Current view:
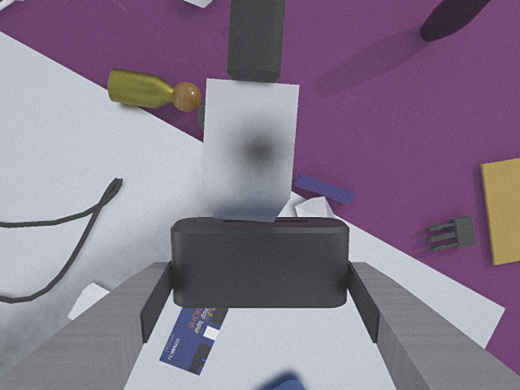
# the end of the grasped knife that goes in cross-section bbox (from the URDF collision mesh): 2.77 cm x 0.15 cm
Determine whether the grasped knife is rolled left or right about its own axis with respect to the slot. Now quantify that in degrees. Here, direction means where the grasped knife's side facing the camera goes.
0 degrees
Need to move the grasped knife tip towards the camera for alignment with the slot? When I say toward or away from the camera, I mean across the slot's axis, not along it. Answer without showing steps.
No
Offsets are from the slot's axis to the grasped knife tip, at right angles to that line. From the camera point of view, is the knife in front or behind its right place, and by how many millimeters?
In front, 12.1 mm
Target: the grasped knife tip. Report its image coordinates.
[244, 220]
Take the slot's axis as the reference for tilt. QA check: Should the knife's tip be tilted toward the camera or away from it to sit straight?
The tip should be tilted 2° away from the camera.
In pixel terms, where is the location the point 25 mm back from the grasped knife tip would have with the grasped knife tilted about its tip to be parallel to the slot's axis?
[243, 139]
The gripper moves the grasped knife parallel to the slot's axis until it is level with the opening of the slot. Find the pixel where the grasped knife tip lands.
[244, 229]
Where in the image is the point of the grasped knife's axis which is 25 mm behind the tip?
[249, 139]
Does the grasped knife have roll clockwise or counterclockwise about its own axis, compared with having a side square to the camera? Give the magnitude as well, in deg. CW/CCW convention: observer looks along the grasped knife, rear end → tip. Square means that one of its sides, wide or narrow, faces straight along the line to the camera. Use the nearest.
2 degrees clockwise
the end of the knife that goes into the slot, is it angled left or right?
left
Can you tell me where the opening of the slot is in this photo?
[265, 221]
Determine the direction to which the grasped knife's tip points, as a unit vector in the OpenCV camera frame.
[-0.07, 0.99, 0.11]
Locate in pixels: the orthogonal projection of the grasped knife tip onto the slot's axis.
[265, 212]
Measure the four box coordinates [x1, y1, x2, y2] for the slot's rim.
[222, 220, 308, 222]
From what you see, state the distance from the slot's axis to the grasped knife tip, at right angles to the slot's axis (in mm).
14.1
